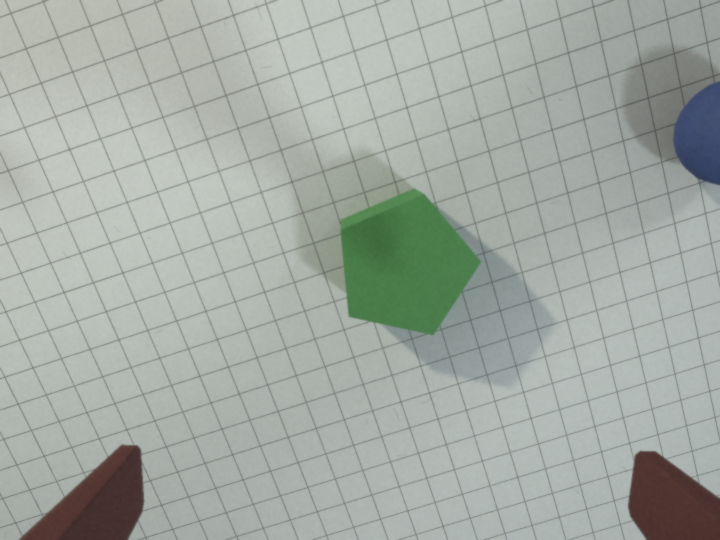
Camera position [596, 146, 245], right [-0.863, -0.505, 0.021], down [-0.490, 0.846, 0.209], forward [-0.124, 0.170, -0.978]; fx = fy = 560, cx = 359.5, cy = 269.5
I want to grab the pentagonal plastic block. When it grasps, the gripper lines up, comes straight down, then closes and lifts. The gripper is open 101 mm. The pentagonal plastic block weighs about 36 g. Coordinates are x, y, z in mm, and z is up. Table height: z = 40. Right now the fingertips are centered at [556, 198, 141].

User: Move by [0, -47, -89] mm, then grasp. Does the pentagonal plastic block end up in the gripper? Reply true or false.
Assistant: true
